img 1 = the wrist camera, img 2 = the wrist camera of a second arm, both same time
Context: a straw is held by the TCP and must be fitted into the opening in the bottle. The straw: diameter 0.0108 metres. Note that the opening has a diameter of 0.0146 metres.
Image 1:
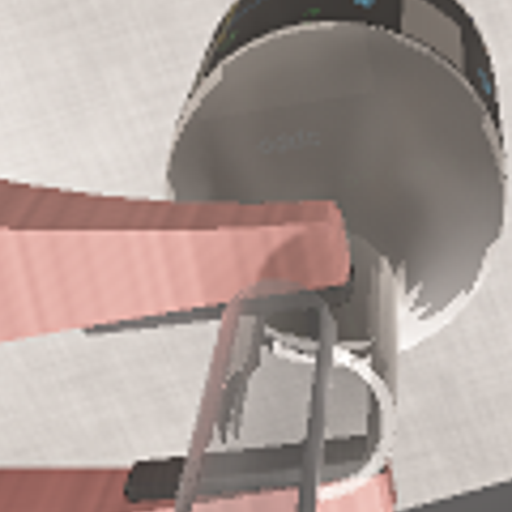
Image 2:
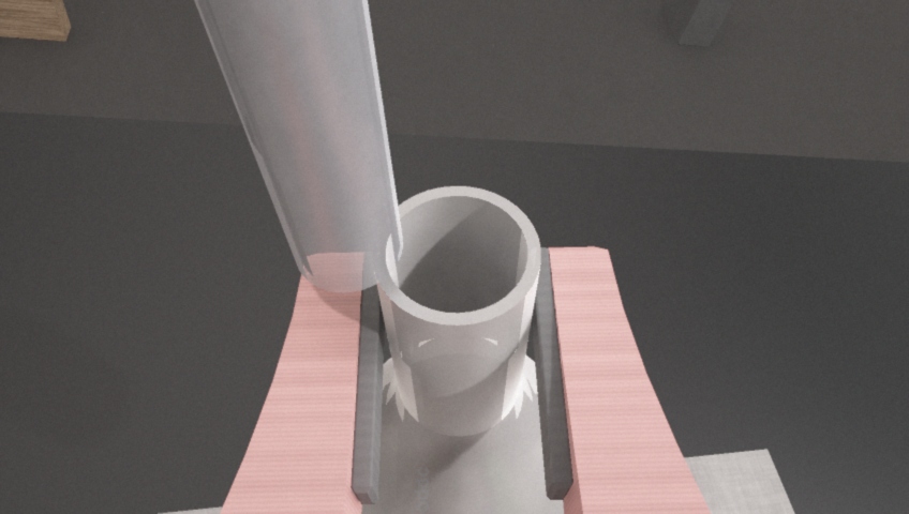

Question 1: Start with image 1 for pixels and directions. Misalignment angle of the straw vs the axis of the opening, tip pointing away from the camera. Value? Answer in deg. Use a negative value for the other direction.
+0.6
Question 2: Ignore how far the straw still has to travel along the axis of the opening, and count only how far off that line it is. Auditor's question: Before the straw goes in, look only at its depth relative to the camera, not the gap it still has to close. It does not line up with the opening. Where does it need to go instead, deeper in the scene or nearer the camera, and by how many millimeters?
Deeper in the scene, 10.0 mm
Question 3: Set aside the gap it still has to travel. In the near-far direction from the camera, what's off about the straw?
It's too near the camera.
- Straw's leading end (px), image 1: [277, 332]
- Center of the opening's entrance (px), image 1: [306, 422]
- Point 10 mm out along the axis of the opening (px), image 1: [300, 470]
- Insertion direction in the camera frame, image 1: [0.01, -0.24, 0.97]
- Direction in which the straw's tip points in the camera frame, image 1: [0.01, -0.23, 0.97]
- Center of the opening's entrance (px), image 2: [456, 251]
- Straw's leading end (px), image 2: [348, 246]
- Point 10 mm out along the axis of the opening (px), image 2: [455, 188]
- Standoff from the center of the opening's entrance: 2.1 mm
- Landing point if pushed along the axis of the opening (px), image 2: [351, 258]
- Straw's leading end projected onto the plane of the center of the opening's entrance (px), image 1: [279, 323]
